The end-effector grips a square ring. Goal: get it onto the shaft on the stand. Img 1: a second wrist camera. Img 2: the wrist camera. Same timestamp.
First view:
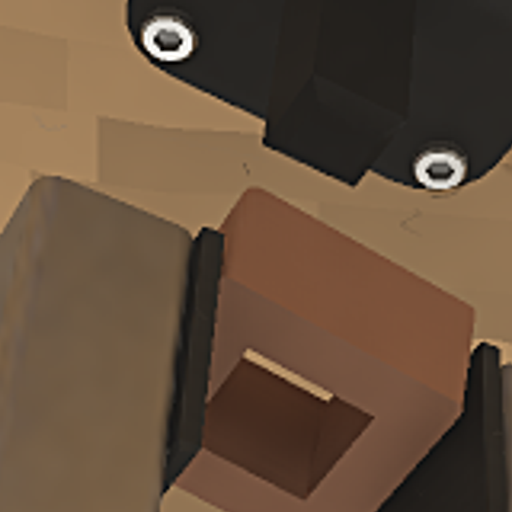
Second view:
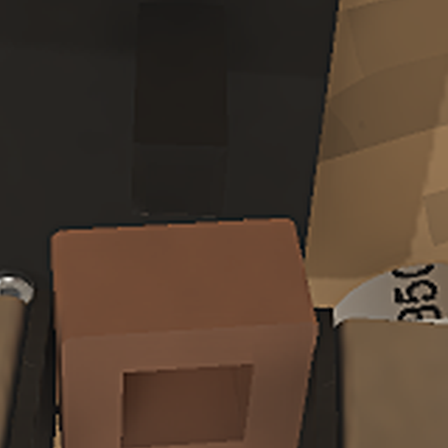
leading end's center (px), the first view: (303, 329)
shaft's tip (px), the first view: (333, 142)
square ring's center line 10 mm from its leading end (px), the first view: (281, 410)
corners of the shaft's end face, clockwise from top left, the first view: (318, 101), (384, 133), (347, 181), (282, 151)
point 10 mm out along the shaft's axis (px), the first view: (324, 219)
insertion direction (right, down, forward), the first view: [0.07, -0.69, 0.72]
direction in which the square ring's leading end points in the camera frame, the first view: [0.15, -0.59, 0.79]
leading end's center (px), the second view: (169, 301)
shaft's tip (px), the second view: (178, 190)
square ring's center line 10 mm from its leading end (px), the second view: (183, 389)
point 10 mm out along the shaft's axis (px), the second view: (178, 259)
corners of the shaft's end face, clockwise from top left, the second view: (146, 164), (213, 166), (209, 215), (144, 213)
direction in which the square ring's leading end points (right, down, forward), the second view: [-0.14, -0.75, 0.64]
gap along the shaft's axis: 19.3 mm
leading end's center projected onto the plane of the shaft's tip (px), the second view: (171, 161)
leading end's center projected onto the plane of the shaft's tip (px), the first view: (321, 173)
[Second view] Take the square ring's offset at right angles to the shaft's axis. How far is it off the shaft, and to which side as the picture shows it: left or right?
0.8 mm to the left
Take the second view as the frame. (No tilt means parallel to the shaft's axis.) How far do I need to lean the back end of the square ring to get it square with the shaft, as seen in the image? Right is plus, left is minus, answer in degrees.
-7°
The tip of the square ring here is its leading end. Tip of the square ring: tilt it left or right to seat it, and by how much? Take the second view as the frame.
Right by 7°
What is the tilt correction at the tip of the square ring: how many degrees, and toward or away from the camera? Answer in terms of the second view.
4° away from the camera
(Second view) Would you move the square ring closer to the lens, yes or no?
No
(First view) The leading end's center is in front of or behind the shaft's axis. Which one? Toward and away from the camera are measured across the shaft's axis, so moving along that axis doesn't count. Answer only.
behind
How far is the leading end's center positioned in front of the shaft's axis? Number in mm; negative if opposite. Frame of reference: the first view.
-3.8
